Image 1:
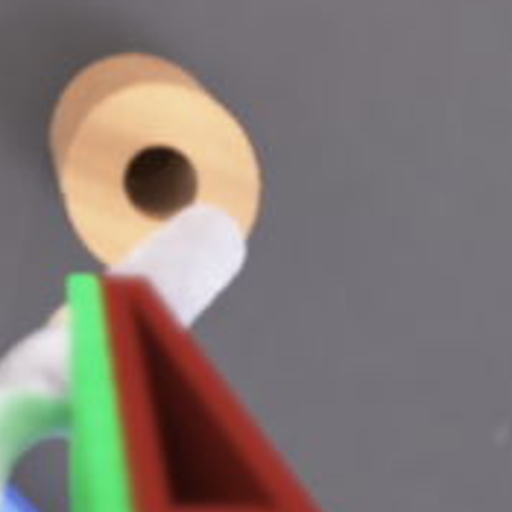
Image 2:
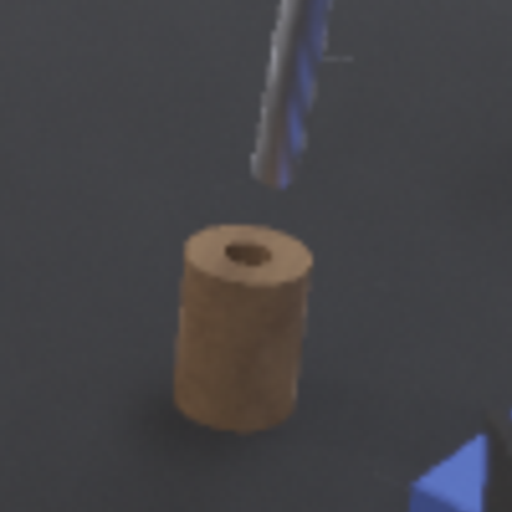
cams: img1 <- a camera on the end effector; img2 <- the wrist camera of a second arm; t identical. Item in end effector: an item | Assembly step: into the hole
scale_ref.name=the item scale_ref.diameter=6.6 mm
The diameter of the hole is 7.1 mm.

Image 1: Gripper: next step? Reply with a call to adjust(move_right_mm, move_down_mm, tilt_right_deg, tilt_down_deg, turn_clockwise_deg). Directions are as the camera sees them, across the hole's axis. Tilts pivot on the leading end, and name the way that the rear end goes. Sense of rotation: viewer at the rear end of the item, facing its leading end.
adjust(-2.7, -2.9, 20, 0, 0)
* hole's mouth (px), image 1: x=160, y=182
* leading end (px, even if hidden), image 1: x=207, y=242
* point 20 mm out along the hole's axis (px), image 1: x=187, y=228
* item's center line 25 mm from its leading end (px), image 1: x=135, y=310
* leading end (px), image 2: x=274, y=173
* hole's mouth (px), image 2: x=248, y=253
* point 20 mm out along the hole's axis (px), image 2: x=262, y=123
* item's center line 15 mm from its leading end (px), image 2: x=289, y=94
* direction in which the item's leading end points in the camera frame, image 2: [-0.08, 0.75, 0.66]
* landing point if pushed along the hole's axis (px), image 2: x=266, y=245
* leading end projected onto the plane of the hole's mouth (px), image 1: x=190, y=215
